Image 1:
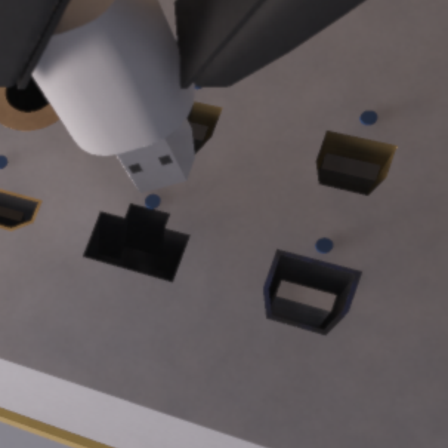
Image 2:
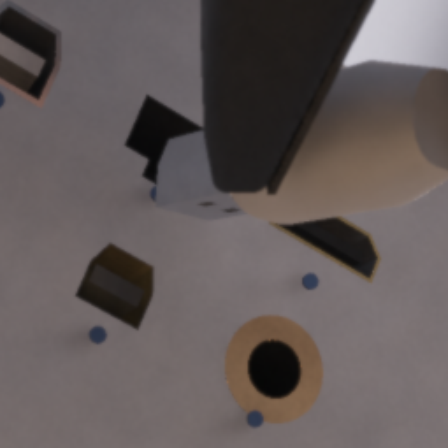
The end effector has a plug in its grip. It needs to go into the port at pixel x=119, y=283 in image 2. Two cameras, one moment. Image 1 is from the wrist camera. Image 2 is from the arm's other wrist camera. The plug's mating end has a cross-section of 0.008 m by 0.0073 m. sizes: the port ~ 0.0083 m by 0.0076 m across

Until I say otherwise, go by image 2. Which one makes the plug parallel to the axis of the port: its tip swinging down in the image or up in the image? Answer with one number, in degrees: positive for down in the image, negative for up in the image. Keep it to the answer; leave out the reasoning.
+8
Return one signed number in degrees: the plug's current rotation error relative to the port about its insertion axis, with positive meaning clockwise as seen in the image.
-23
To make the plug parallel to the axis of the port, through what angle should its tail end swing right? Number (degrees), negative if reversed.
-19
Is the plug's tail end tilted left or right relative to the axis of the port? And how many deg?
19° right
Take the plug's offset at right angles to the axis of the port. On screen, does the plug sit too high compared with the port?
Yes
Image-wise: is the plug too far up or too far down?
Too far up
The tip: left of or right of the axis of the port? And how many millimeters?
4.2 mm right
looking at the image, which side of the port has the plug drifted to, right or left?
right
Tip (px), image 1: [161, 163]
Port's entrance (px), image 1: [181, 125]
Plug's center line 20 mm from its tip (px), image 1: [110, 69]
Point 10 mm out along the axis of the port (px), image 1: [190, 84]
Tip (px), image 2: [183, 180]
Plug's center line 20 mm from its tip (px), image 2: [333, 146]
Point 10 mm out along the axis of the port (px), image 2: [154, 259]
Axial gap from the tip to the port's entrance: 8.2 mm
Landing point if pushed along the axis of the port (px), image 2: [153, 205]
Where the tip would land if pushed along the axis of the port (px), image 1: [156, 192]
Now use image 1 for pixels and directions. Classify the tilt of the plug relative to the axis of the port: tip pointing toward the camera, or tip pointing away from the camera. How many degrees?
3° toward
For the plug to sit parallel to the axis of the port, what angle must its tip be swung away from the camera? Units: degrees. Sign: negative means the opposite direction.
+3
